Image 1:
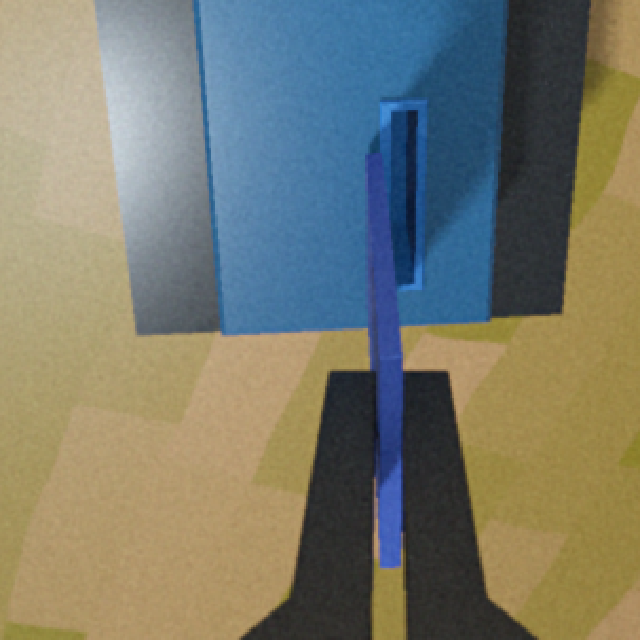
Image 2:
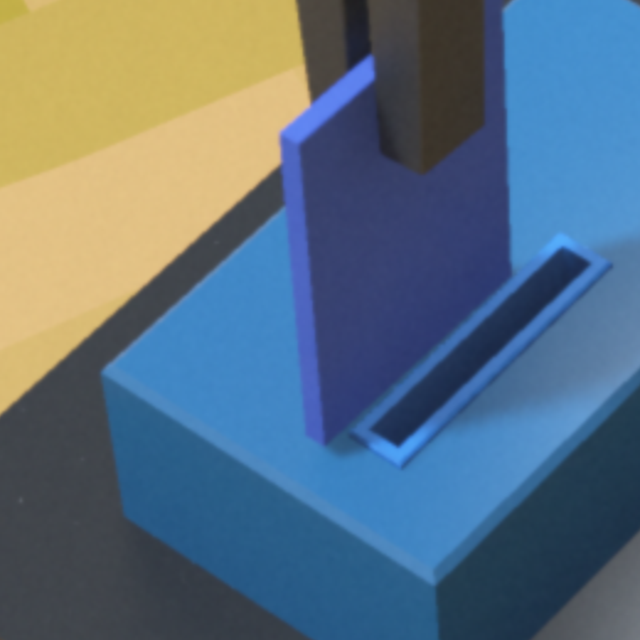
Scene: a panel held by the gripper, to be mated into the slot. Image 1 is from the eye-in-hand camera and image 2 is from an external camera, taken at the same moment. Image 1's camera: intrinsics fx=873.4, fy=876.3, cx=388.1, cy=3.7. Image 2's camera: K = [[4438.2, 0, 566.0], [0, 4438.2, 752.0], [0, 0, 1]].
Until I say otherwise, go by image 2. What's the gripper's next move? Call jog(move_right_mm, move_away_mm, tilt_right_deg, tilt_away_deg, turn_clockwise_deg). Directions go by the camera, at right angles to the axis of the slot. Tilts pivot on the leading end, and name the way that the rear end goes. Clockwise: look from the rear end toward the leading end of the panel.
jog(9.7, 1.8, -1, -2, 0)
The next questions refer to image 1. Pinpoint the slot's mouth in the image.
(403, 201)
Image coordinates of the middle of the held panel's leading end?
(374, 237)
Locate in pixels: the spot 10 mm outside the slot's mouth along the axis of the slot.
(408, 231)
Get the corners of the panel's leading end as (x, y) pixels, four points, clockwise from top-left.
(365, 152), (382, 152), (382, 316), (367, 317)
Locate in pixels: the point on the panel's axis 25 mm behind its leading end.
(380, 319)
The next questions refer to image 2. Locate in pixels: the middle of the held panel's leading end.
(410, 355)
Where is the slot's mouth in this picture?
(481, 345)
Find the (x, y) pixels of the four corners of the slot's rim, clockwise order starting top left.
(368, 429), (562, 245), (592, 263), (398, 448)
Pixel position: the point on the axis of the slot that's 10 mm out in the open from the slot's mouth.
(479, 296)
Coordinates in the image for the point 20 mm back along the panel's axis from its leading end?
(404, 253)
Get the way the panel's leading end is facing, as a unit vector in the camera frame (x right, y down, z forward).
[0.01, 0.60, 0.80]
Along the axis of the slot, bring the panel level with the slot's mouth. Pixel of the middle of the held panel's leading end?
(410, 359)
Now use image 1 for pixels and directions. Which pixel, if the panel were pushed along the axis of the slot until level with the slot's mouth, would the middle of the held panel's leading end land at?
(374, 235)
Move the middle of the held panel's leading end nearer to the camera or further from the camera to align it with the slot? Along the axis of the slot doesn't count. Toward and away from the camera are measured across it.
Nearer
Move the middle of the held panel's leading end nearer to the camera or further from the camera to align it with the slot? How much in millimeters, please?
7 mm nearer
